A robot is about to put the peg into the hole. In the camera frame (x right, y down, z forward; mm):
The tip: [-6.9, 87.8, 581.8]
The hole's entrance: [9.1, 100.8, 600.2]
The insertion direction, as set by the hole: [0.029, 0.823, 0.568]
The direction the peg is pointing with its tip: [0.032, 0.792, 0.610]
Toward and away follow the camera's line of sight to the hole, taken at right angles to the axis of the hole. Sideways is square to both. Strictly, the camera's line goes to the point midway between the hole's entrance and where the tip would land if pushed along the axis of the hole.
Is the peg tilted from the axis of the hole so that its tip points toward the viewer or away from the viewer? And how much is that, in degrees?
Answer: 3° away

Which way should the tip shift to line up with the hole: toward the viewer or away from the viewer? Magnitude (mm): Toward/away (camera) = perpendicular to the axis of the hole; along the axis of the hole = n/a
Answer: 7 mm away

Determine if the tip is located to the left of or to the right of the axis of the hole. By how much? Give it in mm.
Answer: 16 mm left
